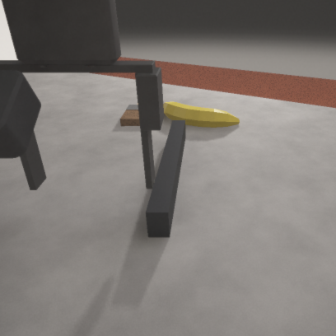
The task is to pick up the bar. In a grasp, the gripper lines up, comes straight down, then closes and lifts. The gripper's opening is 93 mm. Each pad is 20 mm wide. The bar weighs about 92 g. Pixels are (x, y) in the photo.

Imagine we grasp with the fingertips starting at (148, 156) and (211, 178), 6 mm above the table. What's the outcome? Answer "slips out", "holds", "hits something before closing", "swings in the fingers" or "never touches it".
holds
